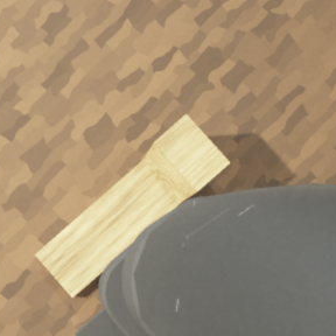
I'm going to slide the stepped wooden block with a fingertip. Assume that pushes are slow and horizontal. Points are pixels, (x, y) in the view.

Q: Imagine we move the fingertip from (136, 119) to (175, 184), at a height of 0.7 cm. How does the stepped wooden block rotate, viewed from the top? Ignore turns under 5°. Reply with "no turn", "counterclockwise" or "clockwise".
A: clockwise
